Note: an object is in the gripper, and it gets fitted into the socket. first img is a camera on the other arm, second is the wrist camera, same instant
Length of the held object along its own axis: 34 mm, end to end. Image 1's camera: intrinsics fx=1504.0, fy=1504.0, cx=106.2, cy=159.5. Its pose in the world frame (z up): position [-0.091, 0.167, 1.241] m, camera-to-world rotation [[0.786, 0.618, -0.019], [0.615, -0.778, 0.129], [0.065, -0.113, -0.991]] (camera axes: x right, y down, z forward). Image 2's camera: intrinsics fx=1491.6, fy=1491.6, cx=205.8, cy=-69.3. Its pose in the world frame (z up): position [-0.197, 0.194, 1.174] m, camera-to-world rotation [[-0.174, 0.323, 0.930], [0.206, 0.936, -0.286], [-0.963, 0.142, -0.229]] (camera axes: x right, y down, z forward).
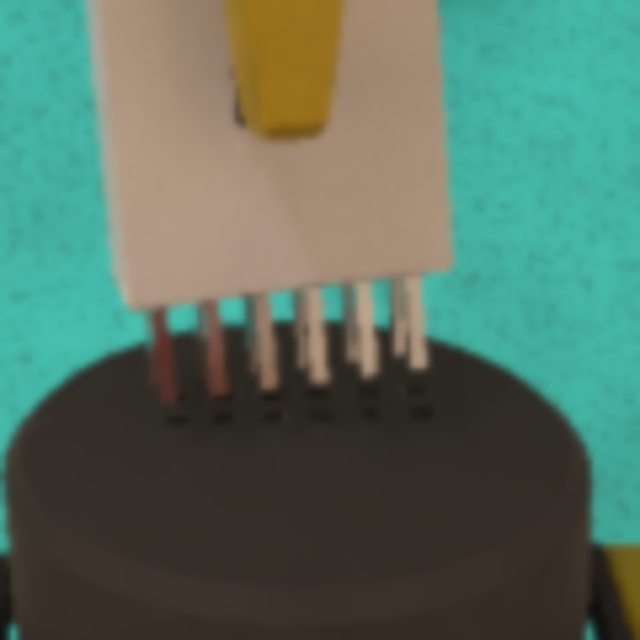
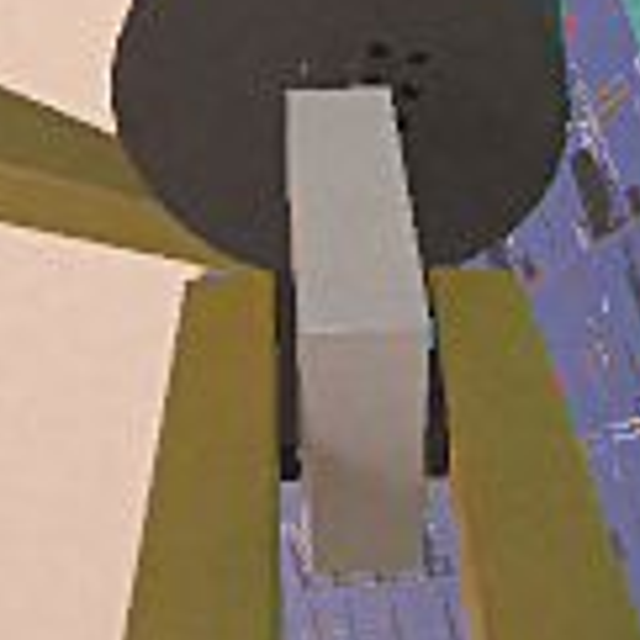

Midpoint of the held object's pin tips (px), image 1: (287,374)
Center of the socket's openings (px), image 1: (297,403)
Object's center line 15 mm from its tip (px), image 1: (270,164)
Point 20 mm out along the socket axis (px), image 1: (291,142)
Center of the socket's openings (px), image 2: (378,137)
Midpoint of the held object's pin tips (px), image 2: (333,149)
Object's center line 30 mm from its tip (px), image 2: (360,409)
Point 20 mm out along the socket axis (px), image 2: (365,292)
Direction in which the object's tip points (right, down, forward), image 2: [0.01, -0.46, 0.89]
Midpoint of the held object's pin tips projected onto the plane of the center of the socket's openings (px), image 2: (336,120)
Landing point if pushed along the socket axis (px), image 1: (288,429)
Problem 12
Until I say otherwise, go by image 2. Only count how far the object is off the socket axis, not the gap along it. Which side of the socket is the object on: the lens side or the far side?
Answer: the lens side
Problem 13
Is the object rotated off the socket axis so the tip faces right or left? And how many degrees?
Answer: Left, 8°
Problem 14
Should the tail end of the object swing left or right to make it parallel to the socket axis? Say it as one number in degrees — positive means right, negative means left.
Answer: -8
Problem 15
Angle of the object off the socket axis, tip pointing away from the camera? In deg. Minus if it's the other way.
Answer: 2
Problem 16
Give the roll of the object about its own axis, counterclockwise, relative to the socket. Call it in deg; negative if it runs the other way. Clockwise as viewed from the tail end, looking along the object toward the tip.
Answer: 11
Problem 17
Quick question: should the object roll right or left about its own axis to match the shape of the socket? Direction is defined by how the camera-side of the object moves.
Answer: Right
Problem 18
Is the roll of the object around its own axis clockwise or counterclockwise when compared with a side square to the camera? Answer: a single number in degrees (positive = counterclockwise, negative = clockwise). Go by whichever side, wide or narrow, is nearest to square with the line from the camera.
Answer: -5
